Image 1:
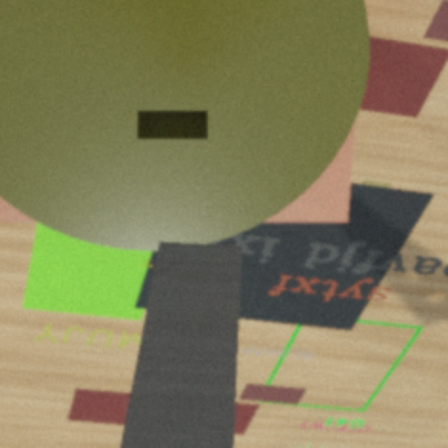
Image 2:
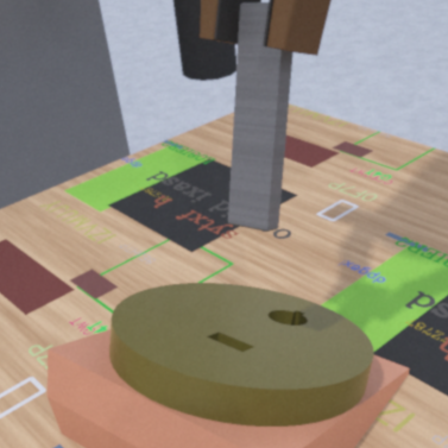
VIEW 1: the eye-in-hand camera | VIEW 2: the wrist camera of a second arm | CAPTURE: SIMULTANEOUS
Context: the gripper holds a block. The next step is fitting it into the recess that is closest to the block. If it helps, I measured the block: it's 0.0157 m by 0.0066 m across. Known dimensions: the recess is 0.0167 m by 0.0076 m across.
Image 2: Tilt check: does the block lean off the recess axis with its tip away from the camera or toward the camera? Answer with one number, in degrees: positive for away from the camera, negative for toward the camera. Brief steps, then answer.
If it were straight, the block would be seen about 77° from end-on
It's seen about 80° from end-on
Its back end leans 80 - 77 = 3° away from the camera, so its tip points toward the camera
Final answer: -3
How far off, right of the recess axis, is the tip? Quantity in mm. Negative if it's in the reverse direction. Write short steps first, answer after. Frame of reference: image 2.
Tip at [252, 227], recess at [230, 341]
Gap along the axis ≈ 45.1 mm
Pushed straight in, it lands at [235, 350]
Its miss has a component of 5.8 px right
Scale that way ≈ 2.77 px/mm
Offset = 5.8 / 2.77 = 2.1 mm
Final answer: 2.1
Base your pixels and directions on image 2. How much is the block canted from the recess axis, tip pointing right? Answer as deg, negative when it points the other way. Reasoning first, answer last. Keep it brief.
Tip at [252, 227]
50 mm back along its center line: [264, 62]
If it were straight, that would be at [276, 63]
The difference has a component of 12.3 px left
At about 3.32 px/mm, that's 12.3 / 3.32 = 3.7 mm
Its back end leans asin(3.7 / 50) = 4° that way, so its tip points right
Final answer: 4
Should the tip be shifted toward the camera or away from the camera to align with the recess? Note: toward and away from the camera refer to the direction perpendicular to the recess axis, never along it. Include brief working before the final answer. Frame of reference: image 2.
Image 2: tip at [252, 227], recess at [230, 341]
Image 1: tip at [200, 256], recess at [172, 125]
Let g be the gap along the axis, d the offset away from image 2's camera, and s the offset to the right in image 2
s ≈ 2.1 mm
In image 2 it looks 38.5 mm out along the axis: 0.92 g + 0.4 d = 38.5
In image 1 it looks 24.9 mm out along the axis: 0.45 g - 0.74 d - 0.5 s = 24.9
Solving: g = 45.2 mm, d = -7.6 mm
Final answer: Away
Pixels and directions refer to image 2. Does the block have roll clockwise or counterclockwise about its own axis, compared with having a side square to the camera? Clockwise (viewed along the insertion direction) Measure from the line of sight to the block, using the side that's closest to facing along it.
Clockwise
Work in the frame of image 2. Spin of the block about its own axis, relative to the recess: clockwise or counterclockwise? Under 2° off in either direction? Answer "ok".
ok
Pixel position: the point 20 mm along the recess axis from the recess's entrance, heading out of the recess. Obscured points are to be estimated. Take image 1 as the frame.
[171, 167]
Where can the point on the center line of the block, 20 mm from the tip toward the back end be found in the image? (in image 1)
[192, 326]
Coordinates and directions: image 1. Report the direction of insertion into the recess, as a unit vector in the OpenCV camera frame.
[-0.03, -0.32, 0.95]
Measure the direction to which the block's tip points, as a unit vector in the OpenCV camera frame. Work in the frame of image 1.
[0.06, -0.31, 0.95]
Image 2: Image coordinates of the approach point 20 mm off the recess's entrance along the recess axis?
[237, 290]
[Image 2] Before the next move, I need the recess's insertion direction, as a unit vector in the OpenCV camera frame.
[-0.14, 0.91, 0.39]
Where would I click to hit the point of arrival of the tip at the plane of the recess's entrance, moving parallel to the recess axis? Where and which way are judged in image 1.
[196, 144]
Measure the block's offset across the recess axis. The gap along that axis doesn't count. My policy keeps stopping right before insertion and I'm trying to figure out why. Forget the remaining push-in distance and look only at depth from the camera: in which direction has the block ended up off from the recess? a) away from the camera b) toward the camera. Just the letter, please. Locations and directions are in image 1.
a
